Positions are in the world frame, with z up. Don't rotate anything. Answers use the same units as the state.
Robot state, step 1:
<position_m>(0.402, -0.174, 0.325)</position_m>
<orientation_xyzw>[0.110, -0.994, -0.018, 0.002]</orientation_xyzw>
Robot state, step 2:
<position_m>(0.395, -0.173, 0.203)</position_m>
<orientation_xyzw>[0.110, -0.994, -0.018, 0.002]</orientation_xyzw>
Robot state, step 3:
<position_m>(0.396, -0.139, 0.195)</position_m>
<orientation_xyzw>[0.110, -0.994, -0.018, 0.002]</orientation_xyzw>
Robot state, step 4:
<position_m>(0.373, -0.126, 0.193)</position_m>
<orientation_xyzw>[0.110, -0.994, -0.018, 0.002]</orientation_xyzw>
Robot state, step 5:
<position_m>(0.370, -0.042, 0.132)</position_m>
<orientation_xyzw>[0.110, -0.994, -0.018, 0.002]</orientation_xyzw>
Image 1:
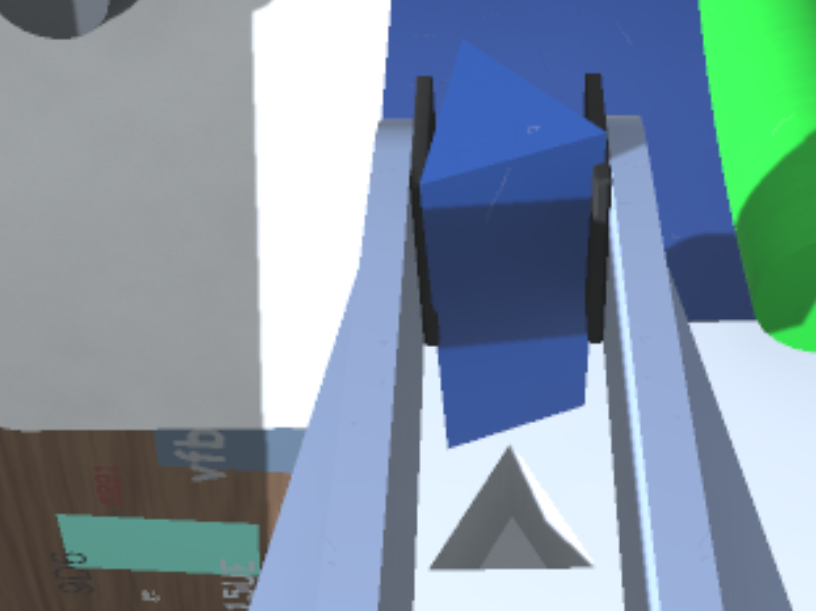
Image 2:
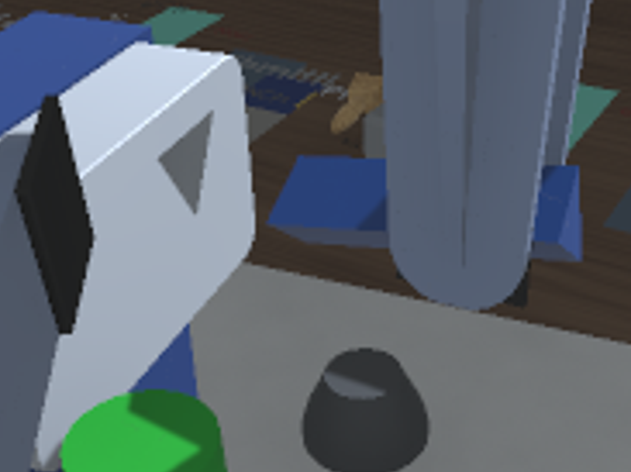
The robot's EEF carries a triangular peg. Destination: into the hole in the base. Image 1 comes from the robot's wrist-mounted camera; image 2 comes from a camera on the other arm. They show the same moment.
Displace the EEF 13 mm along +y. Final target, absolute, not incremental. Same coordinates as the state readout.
(0.370, -0.029, 0.132)
